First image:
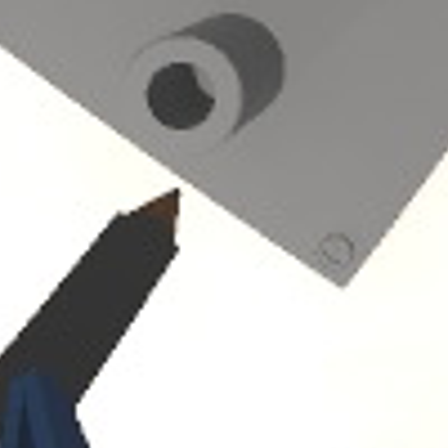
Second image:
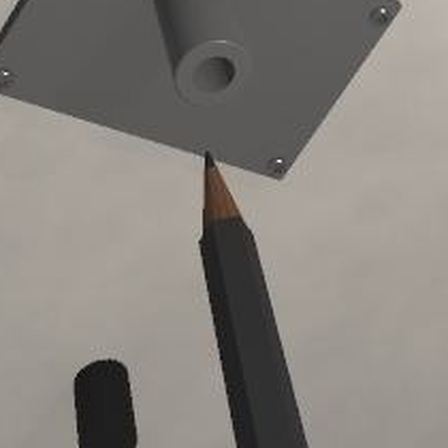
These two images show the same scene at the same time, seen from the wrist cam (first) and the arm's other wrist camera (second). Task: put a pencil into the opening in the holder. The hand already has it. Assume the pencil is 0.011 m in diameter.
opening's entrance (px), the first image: (180, 96)
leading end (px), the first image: (176, 191)
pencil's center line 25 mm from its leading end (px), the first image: (138, 244)
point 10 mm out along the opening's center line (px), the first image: (165, 104)
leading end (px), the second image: (207, 153)
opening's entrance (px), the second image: (213, 74)
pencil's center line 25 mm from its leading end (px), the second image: (225, 234)
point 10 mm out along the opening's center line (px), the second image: (221, 100)
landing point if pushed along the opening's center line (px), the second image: (179, 53)
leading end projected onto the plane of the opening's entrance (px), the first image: (231, 149)

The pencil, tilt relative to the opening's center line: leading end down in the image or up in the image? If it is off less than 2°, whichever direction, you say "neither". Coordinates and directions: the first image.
up

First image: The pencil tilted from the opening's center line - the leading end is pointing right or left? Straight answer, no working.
left

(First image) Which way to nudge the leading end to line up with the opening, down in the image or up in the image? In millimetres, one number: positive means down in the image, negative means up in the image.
-9

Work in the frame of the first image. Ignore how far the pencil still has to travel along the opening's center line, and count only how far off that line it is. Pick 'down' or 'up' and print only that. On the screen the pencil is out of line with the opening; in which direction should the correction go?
up
